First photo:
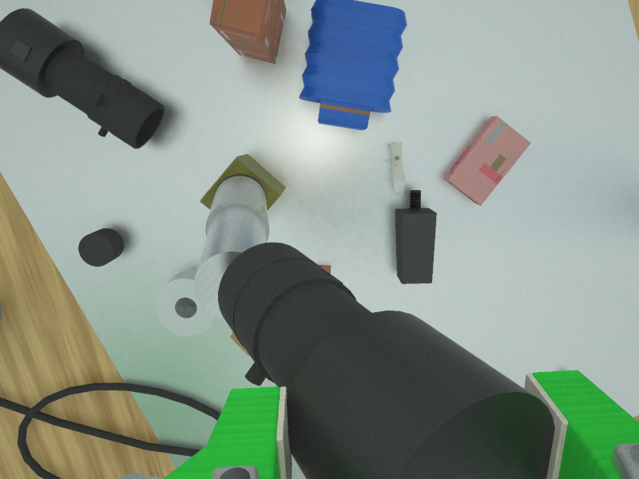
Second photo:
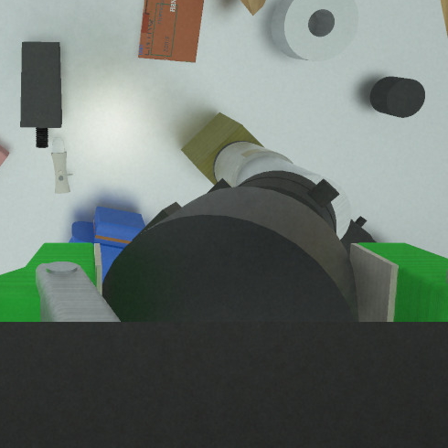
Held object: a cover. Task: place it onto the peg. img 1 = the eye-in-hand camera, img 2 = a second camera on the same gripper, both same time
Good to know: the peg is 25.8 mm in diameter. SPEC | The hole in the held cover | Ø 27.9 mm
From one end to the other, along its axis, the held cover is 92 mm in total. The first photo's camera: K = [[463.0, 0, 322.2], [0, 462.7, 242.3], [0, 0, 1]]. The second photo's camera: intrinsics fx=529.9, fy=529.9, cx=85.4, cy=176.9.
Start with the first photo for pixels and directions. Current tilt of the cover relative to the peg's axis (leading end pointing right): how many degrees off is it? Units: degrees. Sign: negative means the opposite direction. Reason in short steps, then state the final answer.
Leading end at (267, 289)
50 mm back along its center line: (342, 368)
If it were straight, that would be at (273, 383)
The difference has a component of 69.6 px right
At about 4.23 px/mm, that's 69.6 / 4.23 = 16.5 mm
Its rear end leans asin(16.5 / 50) = 19° that way, so its leading end points left
So: -19
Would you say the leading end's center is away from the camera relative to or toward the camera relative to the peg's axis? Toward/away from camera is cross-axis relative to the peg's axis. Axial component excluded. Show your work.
The first photo: leading end at (267, 289), peg at (232, 286)
The second photo: leading end at (277, 223), peg at (309, 214)
Let g be the gap along the axis, d the offset away from the first photo's camera, and s the offset to the right in the first photo
s ≈ 11.6 mm
In the first photo it looks 0.3 mm out along the axis: 0.42 g + 0.9 d - 0.08 s = 0.3
In the second photo it looks -5.7 mm out along the axis: 0.35 g - 0.44 d - 0.83 s = -5.7
Solving: g = 8.2 mm, d = -2.4 mm
So: Toward
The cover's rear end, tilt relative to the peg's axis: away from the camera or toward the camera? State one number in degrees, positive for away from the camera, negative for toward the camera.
-2
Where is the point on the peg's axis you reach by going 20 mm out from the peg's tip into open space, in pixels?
(229, 314)
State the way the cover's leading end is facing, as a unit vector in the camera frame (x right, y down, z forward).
[-0.46, -0.29, 0.84]
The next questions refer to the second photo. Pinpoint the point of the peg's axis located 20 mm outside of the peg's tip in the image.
(330, 229)
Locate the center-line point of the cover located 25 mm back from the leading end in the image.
(267, 242)
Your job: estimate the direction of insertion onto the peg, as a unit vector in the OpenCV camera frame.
[0.11, -0.14, 0.98]
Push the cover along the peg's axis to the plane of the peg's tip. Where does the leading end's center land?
(271, 217)
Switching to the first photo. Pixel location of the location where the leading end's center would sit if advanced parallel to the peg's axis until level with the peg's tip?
(266, 279)
